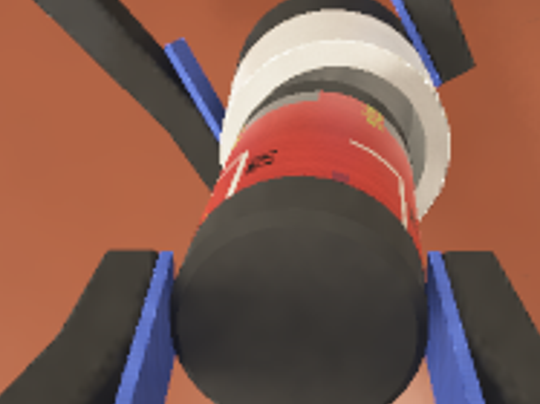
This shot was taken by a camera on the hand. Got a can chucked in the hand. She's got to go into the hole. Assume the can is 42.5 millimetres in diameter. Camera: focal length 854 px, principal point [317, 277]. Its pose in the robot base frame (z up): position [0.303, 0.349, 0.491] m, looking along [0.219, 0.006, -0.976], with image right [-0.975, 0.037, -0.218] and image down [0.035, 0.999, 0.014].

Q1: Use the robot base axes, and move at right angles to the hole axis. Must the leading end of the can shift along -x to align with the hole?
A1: Yes
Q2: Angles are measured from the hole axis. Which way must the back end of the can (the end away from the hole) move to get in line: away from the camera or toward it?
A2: Away from the camera
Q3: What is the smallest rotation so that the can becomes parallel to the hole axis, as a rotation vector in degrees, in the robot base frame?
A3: [-3, -3, 1]
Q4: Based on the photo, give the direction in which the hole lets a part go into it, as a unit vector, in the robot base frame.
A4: [0.19, -0.50, -0.85]
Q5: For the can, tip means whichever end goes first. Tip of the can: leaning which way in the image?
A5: Right
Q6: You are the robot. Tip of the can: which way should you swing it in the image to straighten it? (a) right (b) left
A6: b
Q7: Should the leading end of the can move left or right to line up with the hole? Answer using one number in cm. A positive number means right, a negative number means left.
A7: 0.3
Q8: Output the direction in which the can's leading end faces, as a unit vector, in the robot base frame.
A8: [0.12, -0.46, -0.88]
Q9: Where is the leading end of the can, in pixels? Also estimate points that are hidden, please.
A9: [321, 165]
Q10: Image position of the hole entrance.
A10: [335, 155]
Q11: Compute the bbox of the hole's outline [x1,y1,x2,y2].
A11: [245, 66, 426, 235]
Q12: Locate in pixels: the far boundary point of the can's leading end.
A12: [326, 237]
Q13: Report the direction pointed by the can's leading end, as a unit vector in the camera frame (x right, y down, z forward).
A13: [0.06, -0.46, 0.88]
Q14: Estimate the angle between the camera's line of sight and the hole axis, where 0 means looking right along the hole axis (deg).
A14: 22 degrees
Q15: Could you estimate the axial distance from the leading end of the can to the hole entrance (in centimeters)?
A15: 0.4 cm
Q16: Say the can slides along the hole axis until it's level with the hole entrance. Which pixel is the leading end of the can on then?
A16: [321, 158]
